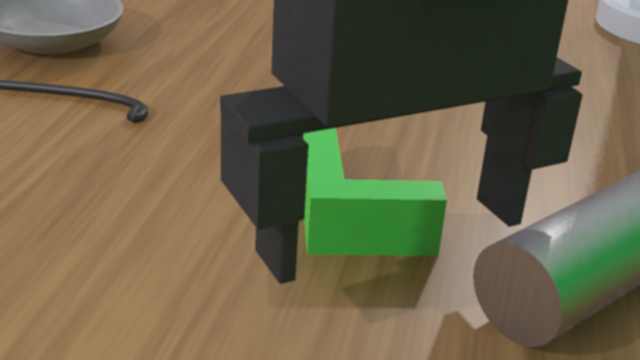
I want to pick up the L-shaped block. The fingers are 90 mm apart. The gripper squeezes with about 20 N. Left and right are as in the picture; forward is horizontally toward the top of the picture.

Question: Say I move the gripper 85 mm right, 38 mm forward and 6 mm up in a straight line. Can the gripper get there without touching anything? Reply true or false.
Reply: false
